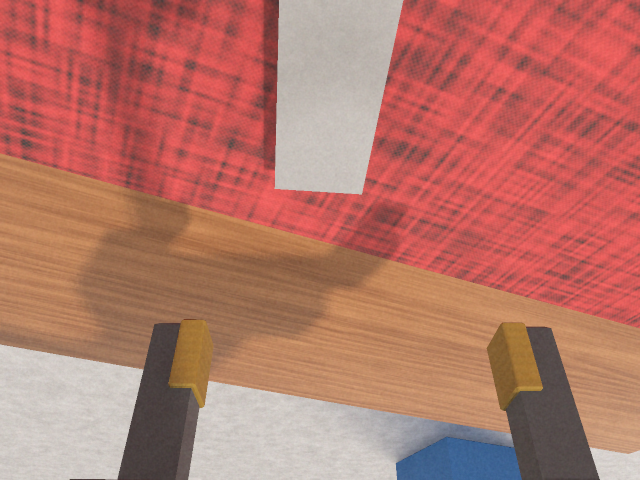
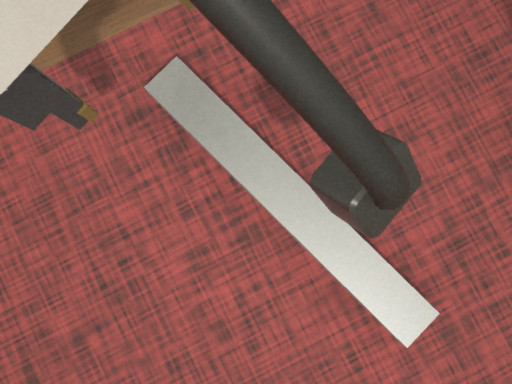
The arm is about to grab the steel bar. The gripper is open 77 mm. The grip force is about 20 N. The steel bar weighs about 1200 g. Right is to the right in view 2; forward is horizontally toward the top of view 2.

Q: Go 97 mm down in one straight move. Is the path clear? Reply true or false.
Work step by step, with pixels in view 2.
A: Path of the gripper's tip: (135, 54) to (168, 102)
Height above the table: 81 mm to -15 mm
After 82 mm, a finger hits the table at (116, 135).
Answer: false
